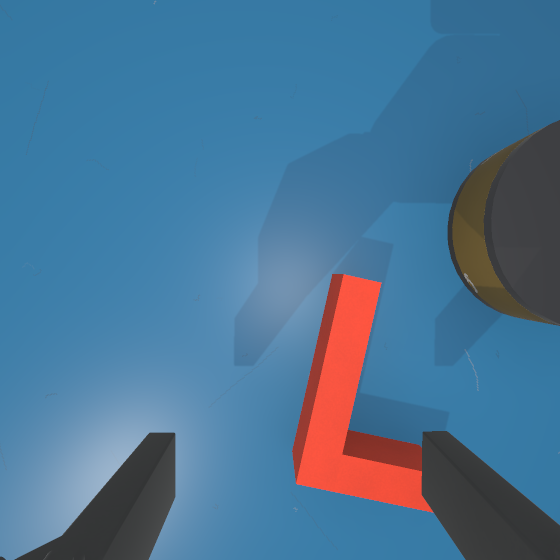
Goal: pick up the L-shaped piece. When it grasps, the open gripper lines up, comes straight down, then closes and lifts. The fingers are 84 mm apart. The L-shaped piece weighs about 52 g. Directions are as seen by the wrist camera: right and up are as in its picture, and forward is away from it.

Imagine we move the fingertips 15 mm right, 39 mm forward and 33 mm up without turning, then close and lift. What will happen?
It's held firmly, and lifts cleanly.
